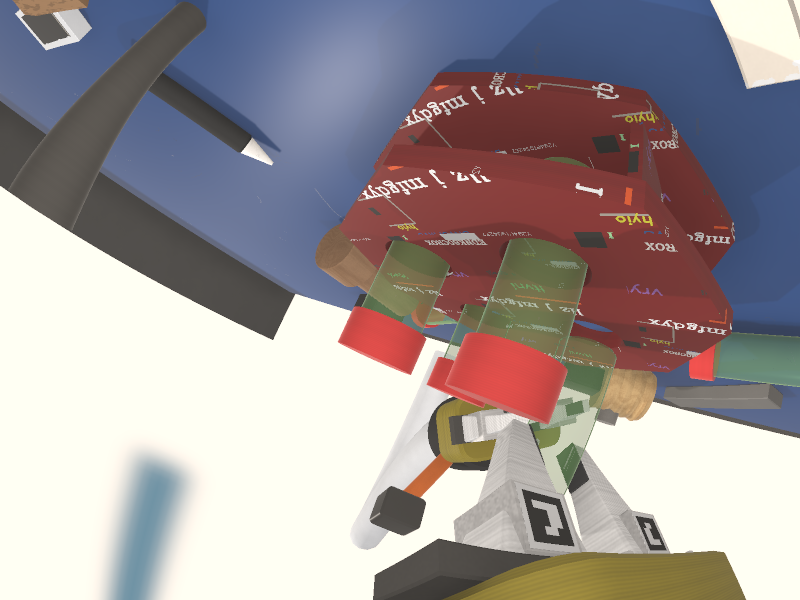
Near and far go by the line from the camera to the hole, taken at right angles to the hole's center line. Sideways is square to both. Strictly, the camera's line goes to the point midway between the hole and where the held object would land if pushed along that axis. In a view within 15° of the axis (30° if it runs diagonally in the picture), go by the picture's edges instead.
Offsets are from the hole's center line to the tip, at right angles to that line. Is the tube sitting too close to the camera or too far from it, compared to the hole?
Too close
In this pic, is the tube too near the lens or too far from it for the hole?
Too near
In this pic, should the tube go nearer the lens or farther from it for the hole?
Farther
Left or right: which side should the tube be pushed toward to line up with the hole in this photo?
left
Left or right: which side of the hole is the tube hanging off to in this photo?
right
